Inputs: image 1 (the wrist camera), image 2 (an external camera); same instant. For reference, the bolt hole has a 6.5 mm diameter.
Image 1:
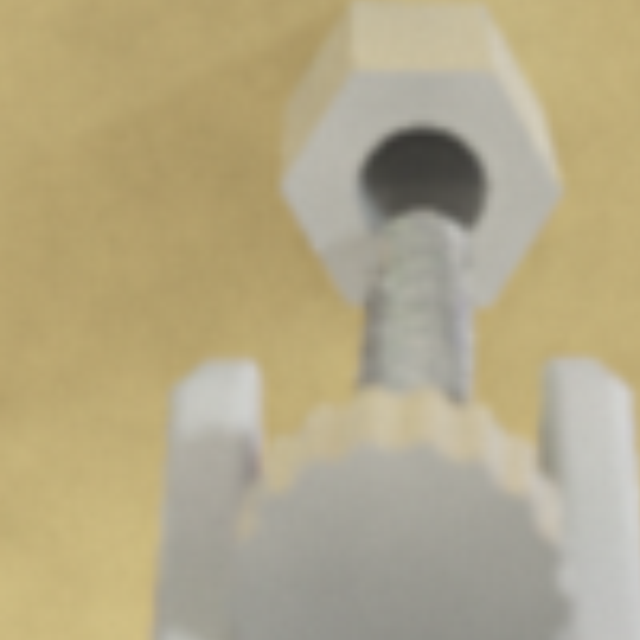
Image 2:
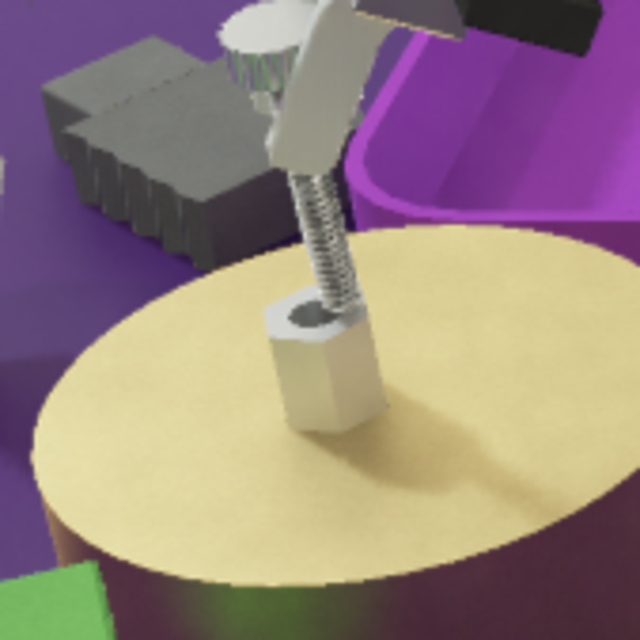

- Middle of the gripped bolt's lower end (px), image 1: (422, 260)
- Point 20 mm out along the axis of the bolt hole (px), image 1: (437, 349)
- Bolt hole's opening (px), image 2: (316, 313)
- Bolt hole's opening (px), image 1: (421, 189)
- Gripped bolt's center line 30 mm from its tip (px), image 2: (286, 85)
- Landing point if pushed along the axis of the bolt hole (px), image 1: (422, 254)
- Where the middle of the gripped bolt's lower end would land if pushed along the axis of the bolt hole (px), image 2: (343, 307)
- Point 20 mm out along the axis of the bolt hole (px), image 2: (284, 165)
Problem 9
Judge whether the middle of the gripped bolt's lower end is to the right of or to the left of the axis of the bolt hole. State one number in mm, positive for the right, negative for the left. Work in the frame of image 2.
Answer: 3
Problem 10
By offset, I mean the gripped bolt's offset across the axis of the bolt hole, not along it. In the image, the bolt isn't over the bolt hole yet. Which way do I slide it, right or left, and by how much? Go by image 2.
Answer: Left, 3 mm
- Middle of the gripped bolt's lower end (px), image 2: (342, 301)
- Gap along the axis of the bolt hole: 1 mm
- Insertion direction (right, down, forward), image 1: [-0.01, -0.15, 0.99]
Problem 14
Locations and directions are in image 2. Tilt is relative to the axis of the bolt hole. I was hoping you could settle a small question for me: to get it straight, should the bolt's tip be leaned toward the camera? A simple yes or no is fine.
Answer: Yes
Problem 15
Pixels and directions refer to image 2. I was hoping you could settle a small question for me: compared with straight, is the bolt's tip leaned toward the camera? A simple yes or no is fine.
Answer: No
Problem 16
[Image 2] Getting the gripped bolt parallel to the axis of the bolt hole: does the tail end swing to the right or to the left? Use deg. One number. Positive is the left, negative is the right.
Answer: -2
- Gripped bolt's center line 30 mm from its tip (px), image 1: (405, 513)
